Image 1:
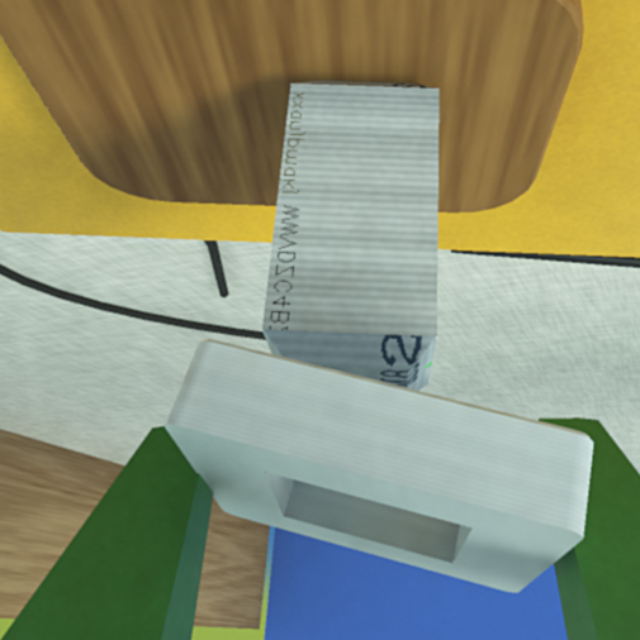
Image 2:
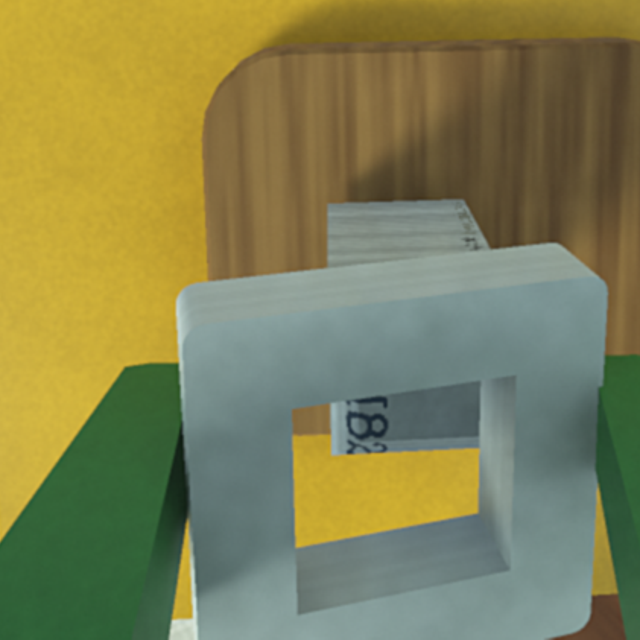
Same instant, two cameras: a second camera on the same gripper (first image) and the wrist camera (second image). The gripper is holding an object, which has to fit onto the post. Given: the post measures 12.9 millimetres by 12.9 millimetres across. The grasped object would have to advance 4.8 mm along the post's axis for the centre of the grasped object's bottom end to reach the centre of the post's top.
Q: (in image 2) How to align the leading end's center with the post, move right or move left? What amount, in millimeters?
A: 3.3 mm right
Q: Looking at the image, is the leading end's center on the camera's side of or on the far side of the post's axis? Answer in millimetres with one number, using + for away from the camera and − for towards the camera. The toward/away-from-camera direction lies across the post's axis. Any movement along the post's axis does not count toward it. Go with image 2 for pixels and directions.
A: 1.4
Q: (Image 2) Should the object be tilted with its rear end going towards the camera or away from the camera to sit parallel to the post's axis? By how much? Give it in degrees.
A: 6.3° towards
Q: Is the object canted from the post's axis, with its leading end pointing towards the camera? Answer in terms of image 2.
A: yes
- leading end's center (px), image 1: (386, 442)
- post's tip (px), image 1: (350, 383)
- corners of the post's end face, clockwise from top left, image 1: (289, 364), (408, 369), (404, 400), (299, 395)
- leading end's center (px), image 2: (382, 440)
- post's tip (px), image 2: (421, 380)
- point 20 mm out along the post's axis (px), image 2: (460, 558)
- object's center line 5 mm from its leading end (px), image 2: (403, 486)
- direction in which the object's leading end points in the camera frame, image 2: [-0.27, -0.22, 0.94]
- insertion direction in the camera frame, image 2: [-0.07, -0.15, 0.99]
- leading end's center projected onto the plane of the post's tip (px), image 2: (378, 406)
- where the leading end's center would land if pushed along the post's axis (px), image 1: (389, 378)
